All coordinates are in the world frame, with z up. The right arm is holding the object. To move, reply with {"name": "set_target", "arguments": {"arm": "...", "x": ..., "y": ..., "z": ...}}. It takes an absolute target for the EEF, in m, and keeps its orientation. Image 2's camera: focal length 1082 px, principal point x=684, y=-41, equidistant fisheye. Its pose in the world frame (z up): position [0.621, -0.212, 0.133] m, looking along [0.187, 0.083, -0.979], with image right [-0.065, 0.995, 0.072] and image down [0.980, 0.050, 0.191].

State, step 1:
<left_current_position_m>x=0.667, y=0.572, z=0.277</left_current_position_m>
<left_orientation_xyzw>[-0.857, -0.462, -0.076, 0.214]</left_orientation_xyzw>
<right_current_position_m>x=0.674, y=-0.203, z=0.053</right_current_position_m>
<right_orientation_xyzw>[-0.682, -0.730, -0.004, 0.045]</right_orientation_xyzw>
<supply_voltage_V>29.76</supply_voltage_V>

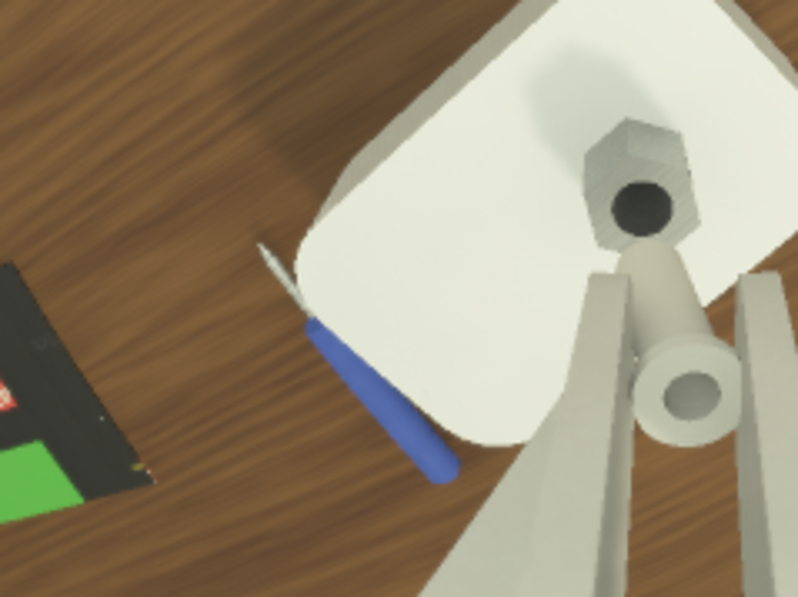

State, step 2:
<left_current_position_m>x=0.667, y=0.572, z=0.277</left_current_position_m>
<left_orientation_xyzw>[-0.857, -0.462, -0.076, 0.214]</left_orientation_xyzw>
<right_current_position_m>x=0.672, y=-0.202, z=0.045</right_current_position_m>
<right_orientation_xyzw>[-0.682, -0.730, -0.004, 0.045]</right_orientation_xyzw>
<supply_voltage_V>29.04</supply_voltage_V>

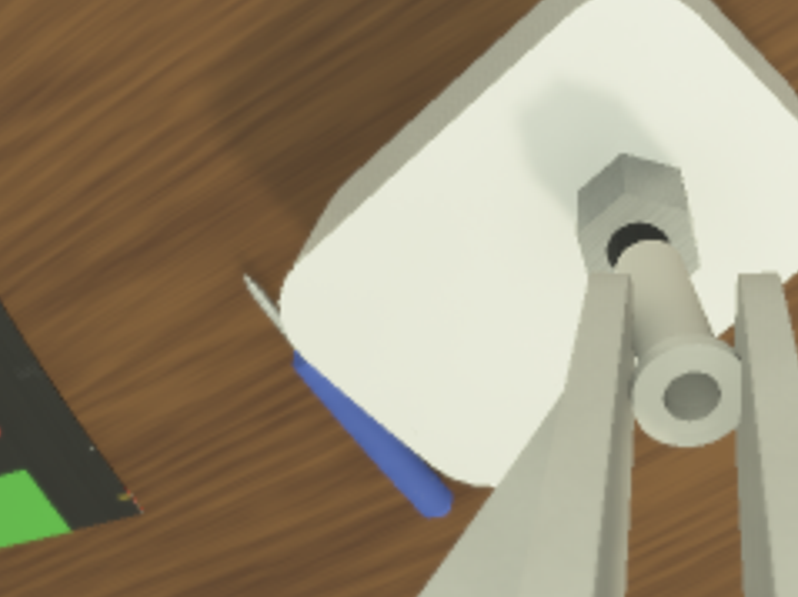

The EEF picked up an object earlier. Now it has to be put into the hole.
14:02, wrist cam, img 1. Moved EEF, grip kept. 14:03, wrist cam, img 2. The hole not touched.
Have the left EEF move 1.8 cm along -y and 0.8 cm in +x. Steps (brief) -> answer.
Now at x=0.667, y=0.572, z=0.277
Move by x=0.008, y=-0.018, z=0.000
x: 0.667 + 0.008 = 0.675
y: 0.572 - 0.018 = 0.554
z: 0.277 + 0.000 = 0.277
Answer: {"name": "set_target", "arguments": {"arm": "left", "x": 0.675, "y": 0.554, "z": 0.277}}

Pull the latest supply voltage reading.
29.04 V
